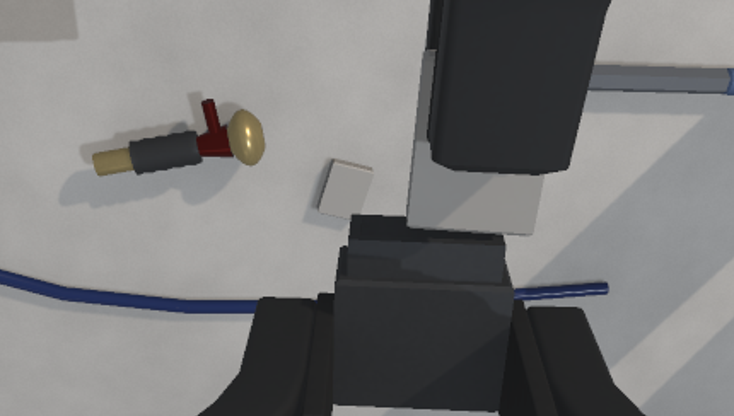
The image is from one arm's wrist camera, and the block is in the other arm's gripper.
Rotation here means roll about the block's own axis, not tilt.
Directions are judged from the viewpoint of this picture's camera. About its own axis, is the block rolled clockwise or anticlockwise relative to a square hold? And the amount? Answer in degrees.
0°
